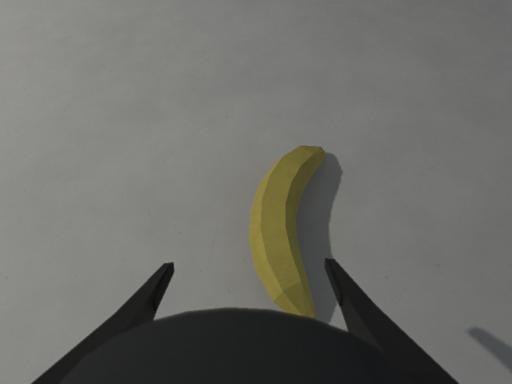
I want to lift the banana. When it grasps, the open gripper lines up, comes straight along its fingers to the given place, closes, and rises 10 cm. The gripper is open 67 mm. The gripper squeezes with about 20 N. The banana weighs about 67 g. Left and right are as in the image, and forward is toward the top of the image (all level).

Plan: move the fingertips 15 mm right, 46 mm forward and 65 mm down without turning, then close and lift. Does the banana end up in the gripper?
Yes

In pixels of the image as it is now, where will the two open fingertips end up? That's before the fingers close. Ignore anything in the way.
(226, 235) and (325, 233)

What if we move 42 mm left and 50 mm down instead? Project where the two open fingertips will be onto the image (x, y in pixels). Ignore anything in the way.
(121, 299) and (238, 296)

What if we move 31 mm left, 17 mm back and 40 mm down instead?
(127, 326) and (256, 323)
